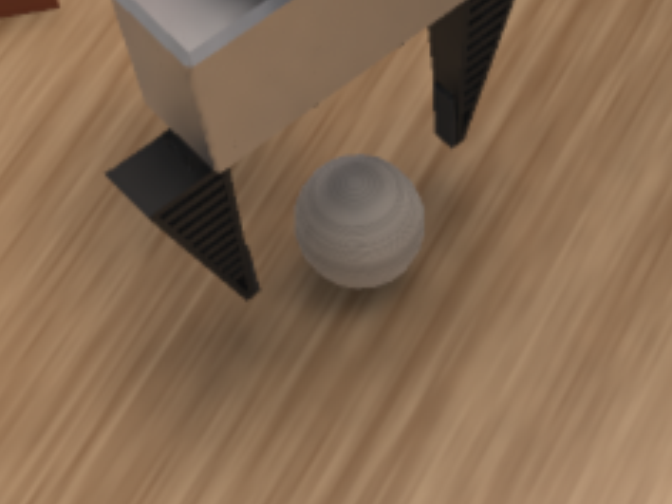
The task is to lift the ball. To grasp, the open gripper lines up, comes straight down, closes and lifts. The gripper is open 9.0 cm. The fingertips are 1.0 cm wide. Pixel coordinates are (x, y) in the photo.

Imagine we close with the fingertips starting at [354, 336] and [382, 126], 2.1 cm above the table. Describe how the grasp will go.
It's held firmly, and lifts cleanly.
